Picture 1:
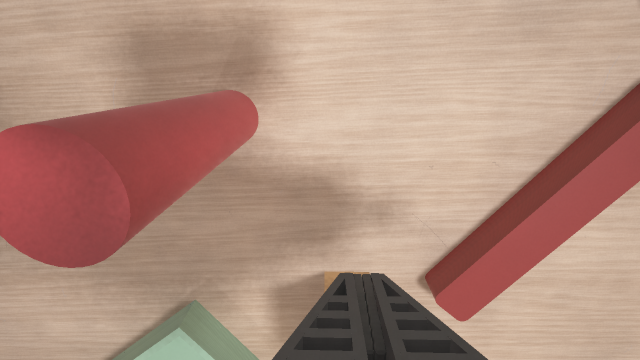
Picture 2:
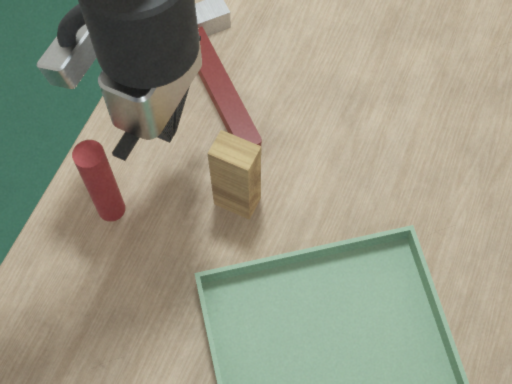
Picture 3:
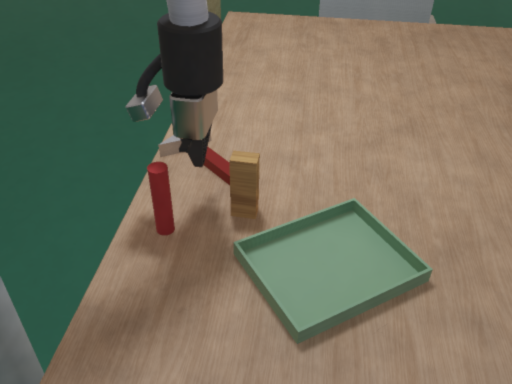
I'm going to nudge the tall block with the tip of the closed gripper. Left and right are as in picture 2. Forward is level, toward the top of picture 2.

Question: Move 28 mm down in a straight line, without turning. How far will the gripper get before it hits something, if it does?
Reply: All the way
